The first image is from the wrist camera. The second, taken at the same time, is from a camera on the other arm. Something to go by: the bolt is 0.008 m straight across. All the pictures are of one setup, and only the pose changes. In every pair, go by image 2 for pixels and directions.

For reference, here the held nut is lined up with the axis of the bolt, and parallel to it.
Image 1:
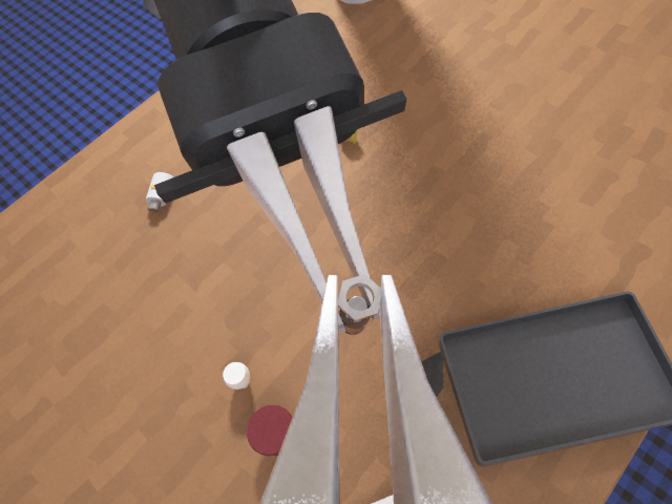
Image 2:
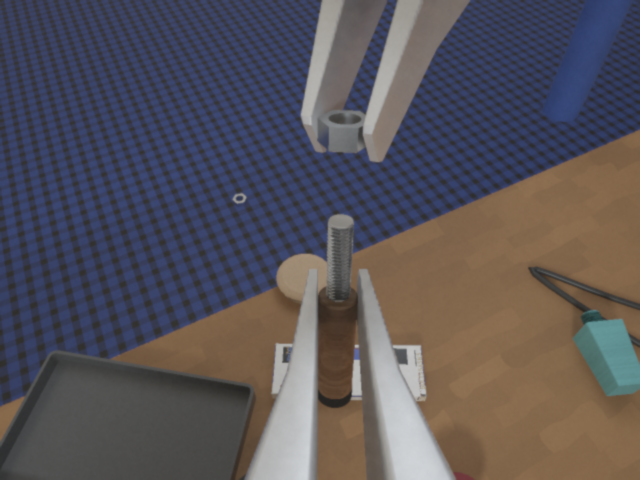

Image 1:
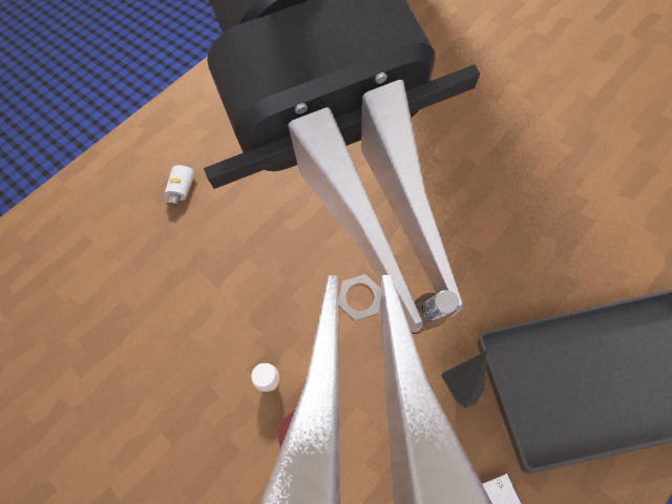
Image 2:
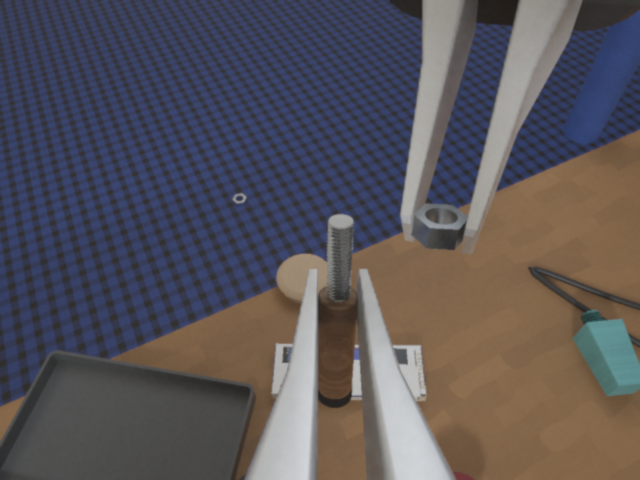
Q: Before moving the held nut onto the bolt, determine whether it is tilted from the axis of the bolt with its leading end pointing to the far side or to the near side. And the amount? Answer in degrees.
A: 0 degrees

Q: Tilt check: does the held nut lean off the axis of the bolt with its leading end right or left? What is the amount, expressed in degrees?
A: 0 degrees

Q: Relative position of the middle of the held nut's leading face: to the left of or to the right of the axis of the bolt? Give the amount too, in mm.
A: Right, 27.9 mm

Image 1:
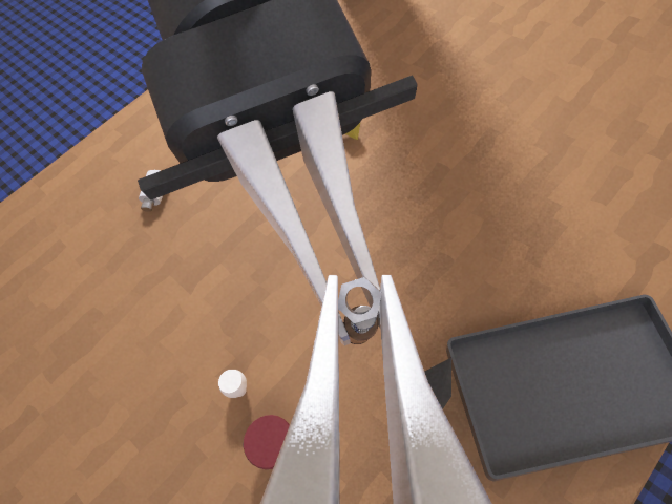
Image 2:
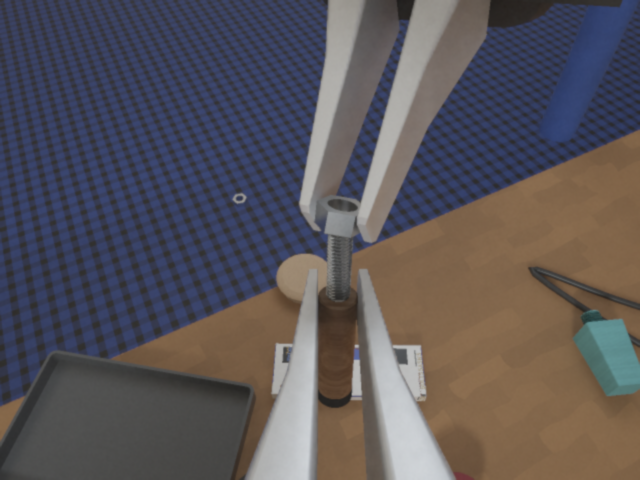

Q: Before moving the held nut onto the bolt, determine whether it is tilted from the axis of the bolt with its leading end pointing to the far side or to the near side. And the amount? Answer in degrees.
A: Near side, 8 degrees

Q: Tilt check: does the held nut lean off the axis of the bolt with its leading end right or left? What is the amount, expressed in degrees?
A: Left, 8 degrees

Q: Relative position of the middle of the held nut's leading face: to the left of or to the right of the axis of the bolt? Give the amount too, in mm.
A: Left, 0.7 mm

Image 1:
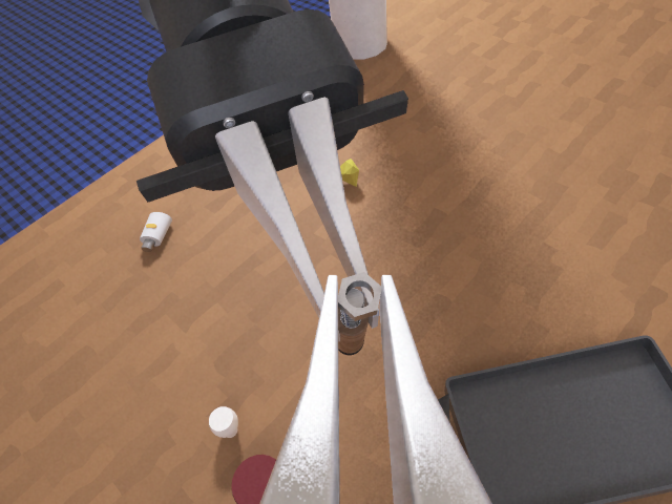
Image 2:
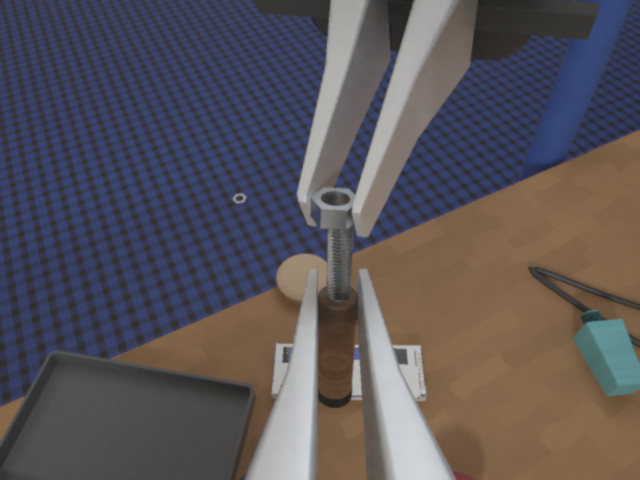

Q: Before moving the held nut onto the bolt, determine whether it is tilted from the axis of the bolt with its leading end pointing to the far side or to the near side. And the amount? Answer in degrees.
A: 0 degrees

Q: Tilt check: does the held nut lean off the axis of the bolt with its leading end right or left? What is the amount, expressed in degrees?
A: Left, 1 degree

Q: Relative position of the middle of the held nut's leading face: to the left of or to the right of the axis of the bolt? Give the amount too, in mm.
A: Left, 2.0 mm

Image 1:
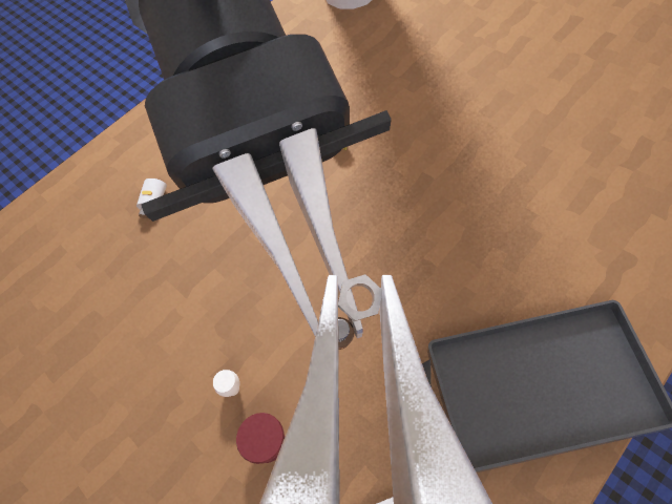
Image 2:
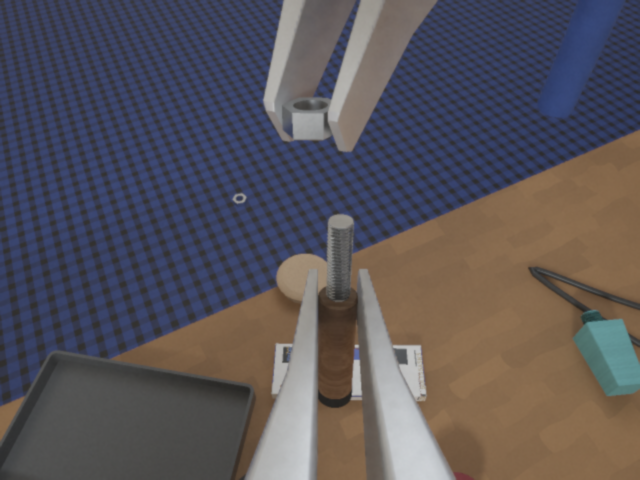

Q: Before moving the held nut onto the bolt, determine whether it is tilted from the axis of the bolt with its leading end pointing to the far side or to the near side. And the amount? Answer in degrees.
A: Near side, 1 degree

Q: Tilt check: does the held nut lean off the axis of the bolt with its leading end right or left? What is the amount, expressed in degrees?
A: Right, 2 degrees

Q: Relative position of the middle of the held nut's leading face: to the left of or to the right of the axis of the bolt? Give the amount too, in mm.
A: Left, 8.7 mm
